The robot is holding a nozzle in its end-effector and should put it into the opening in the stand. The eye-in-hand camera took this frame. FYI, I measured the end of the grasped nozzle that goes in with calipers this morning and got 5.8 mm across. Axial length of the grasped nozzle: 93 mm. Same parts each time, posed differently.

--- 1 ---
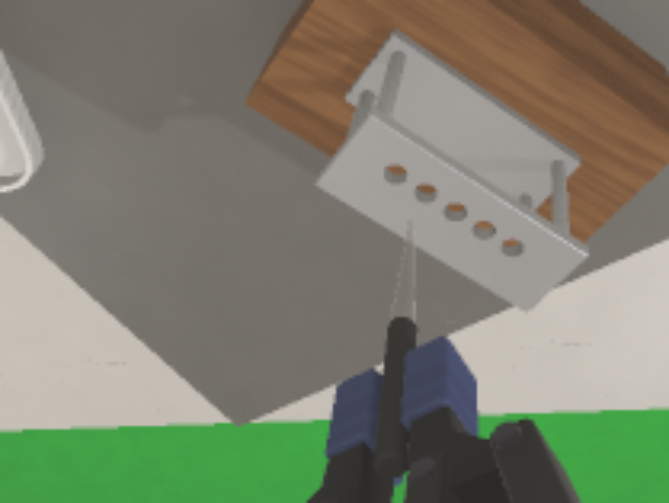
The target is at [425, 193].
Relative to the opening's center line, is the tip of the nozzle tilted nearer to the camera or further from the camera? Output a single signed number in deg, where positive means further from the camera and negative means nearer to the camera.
10
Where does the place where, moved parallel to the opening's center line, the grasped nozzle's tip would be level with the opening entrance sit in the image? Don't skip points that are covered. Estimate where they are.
[416, 190]

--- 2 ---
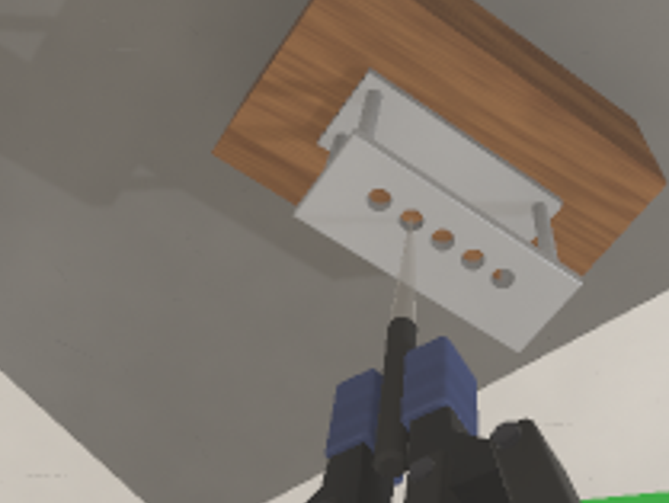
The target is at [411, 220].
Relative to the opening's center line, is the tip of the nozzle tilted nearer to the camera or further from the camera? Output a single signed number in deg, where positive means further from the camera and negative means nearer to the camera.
0
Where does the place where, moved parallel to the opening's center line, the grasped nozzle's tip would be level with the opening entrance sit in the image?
[411, 220]

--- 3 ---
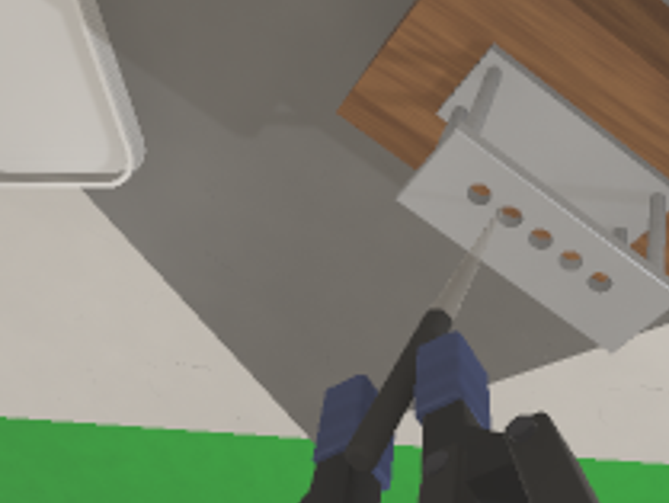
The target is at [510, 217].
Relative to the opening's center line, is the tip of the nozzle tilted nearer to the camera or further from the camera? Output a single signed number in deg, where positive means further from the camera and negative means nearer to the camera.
2
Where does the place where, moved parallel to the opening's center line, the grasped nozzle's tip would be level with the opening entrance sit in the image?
[502, 206]

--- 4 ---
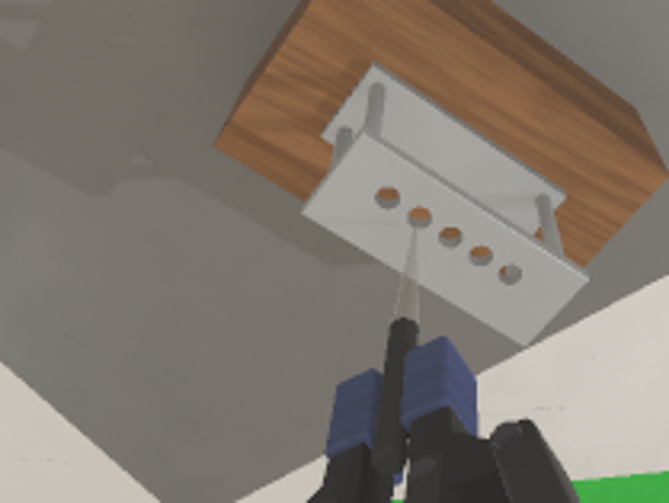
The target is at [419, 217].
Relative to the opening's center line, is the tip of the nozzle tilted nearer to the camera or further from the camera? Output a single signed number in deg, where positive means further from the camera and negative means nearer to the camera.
3
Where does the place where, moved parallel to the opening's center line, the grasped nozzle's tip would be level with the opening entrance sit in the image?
[416, 224]

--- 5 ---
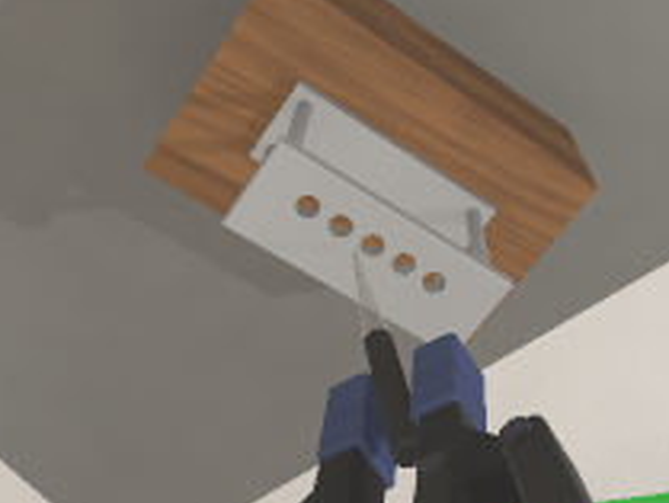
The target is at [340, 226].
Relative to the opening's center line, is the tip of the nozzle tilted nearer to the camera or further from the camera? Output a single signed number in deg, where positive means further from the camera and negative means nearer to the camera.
6
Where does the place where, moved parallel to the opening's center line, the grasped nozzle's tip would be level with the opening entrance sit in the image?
[354, 247]

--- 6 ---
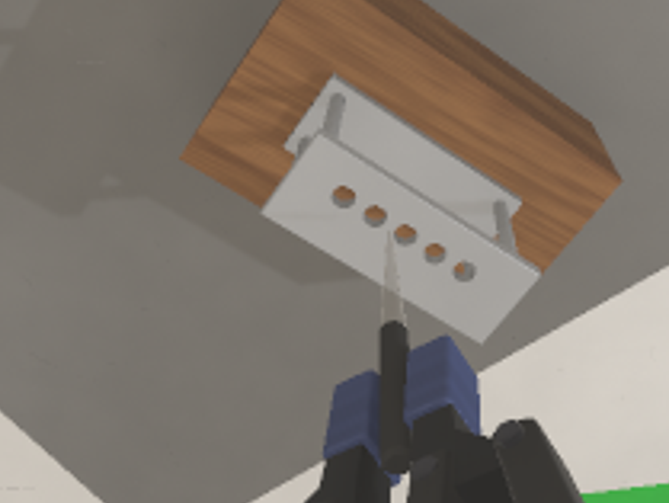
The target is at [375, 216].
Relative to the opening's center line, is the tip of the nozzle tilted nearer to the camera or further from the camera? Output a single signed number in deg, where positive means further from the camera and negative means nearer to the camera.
1
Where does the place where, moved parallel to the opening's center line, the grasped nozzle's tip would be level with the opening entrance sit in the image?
[390, 216]

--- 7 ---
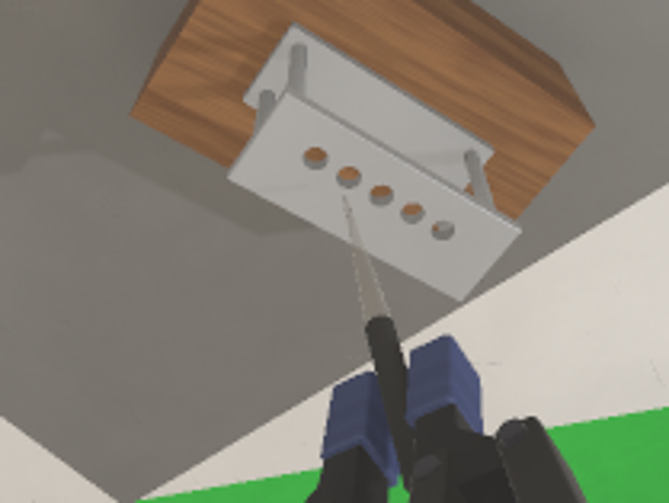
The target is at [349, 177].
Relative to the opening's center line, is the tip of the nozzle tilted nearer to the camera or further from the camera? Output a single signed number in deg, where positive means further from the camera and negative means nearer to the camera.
-4
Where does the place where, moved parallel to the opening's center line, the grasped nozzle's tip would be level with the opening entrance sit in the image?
[344, 184]

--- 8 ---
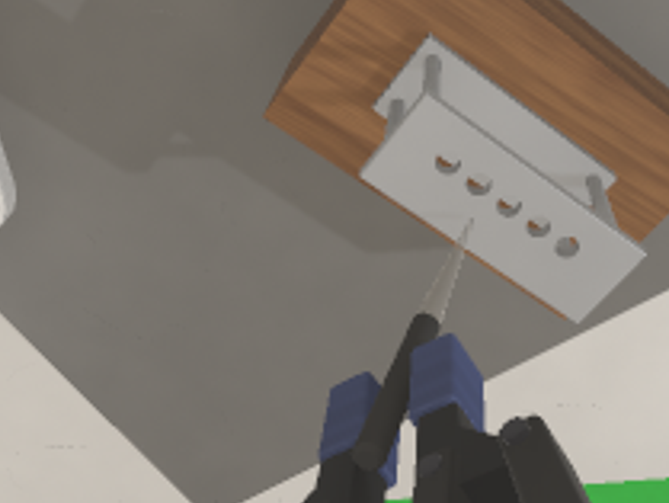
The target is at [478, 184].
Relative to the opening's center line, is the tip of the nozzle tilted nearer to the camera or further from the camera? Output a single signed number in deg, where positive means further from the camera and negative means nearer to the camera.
1
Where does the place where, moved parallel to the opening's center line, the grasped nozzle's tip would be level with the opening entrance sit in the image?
[472, 216]
